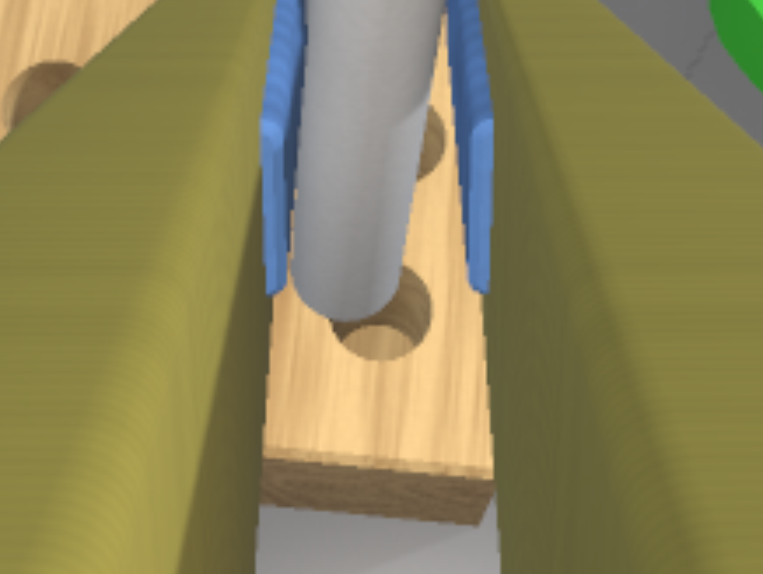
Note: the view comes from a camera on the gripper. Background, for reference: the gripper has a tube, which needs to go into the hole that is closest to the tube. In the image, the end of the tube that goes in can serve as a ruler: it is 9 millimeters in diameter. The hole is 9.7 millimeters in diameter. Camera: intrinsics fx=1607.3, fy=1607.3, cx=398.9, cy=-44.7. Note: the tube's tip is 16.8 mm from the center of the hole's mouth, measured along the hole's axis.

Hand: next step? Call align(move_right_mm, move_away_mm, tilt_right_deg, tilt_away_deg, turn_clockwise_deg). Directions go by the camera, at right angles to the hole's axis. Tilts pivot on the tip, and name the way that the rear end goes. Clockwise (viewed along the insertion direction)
align(3.2, 2.0, -3, -11, 0)
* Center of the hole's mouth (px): (380, 309)
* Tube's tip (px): (344, 276)
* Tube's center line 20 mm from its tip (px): (359, 147)
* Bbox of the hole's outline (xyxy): [328, 259, 432, 361]
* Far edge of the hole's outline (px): (381, 259)
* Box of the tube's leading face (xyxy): [296, 233, 393, 321]
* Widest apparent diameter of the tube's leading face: 97 px
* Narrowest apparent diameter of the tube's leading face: 87 px
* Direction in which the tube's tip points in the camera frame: [-0.08, 0.63, 0.77]
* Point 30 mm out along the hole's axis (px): (387, 201)
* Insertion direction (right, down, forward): [-0.03, 0.47, 0.88]
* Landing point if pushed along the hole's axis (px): (345, 329)
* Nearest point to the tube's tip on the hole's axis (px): (384, 254)
